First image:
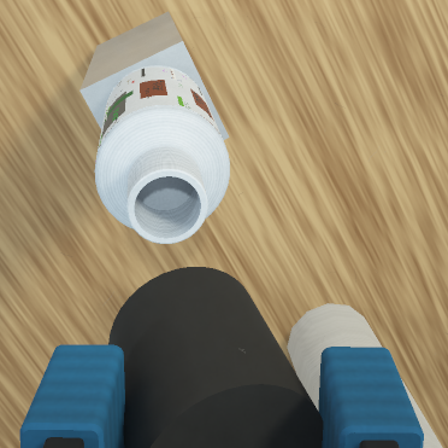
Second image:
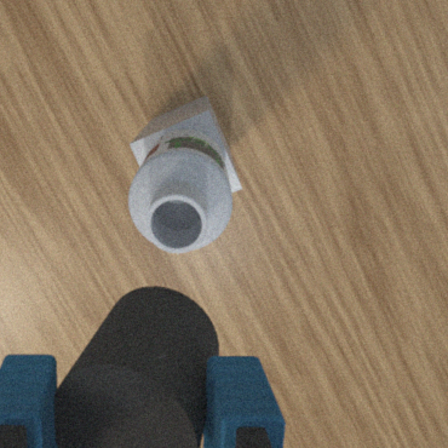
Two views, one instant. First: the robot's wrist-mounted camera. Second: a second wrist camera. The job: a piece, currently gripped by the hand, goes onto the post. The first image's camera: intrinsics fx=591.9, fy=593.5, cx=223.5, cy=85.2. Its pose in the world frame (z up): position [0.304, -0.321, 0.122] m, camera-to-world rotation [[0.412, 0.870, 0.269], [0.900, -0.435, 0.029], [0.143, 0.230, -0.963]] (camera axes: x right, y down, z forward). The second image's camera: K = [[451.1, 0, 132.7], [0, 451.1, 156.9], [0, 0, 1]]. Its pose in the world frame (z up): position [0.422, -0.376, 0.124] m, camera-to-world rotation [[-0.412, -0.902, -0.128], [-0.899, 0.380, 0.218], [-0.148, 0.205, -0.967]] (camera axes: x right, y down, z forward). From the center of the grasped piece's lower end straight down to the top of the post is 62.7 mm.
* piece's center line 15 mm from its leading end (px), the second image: [143, 381]
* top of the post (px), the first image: [167, 207]
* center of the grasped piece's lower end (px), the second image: [161, 339]
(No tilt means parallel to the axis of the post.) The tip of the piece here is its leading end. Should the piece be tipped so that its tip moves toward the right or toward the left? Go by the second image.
Its tip should move toward the left.
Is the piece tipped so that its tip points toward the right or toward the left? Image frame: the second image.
Its tip points toward the right.
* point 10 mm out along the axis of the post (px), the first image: [169, 223]
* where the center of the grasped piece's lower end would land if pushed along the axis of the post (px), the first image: [166, 191]
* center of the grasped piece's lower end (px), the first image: [184, 334]
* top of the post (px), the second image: [176, 224]
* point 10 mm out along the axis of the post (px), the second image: [174, 234]
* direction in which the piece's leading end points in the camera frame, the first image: [-0.29, -0.23, 0.93]
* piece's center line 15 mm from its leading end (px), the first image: [206, 395]
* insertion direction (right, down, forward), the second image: [0.15, -0.21, 0.97]
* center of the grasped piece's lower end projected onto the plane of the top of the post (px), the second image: [176, 237]
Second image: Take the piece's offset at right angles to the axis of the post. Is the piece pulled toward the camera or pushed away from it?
pushed
